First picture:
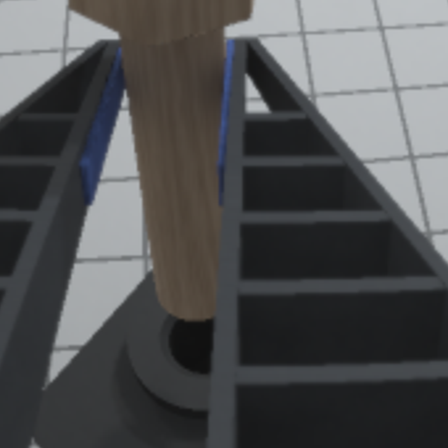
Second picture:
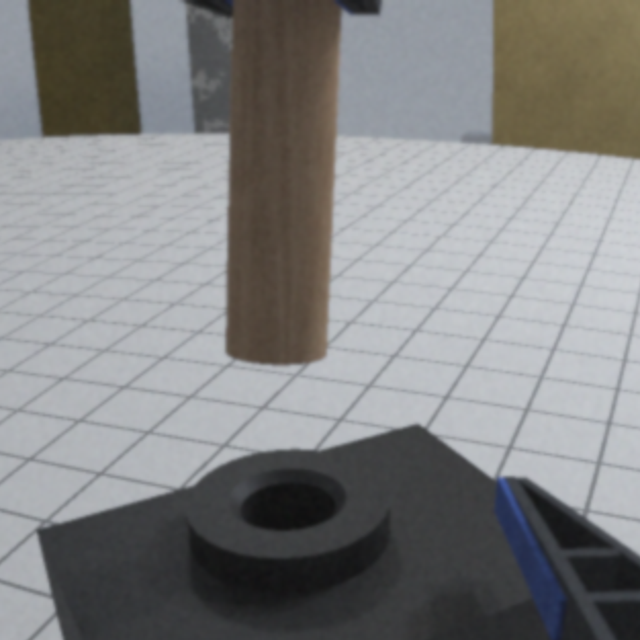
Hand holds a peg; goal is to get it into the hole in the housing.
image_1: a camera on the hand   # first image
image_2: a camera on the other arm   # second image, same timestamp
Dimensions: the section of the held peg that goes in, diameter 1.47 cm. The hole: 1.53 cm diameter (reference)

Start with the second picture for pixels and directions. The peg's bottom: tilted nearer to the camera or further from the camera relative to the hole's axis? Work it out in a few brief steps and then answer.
If it were straight, the peg would be seen about 68° from end-on
It's seen about 76° from end-on
Its top leans 76 - 68 = 8° further from the camera, so its bottom points nearer to the camera
Answer: nearer

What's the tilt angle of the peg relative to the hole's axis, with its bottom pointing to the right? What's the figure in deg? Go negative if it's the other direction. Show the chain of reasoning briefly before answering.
Bottom at (276, 352)
30 mm back along its center line: (282, 142)
If it were straight, that would be at (264, 145)
The difference has a component of 18.7 px to the right
At about 7.44 px/mm, that's 18.7 / 7.44 = 2.5 mm
Its top leans asin(2.5 / 30) = 5° that way, so its bottom points to the left
Answer: -5
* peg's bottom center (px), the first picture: (196, 287)
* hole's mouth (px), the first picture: (204, 337)
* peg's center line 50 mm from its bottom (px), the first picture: (176, 82)
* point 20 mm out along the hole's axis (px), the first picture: (197, 295)
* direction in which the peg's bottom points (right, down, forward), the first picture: [0.00, 0.78, 0.63]
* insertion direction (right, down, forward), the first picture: [0.00, 0.66, 0.75]
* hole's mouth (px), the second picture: (287, 498)
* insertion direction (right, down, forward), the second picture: [0.04, 0.85, 0.52]
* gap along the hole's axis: 25.1 mm
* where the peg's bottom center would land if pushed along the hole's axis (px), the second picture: (285, 500)
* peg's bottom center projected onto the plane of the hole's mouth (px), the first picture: (204, 341)
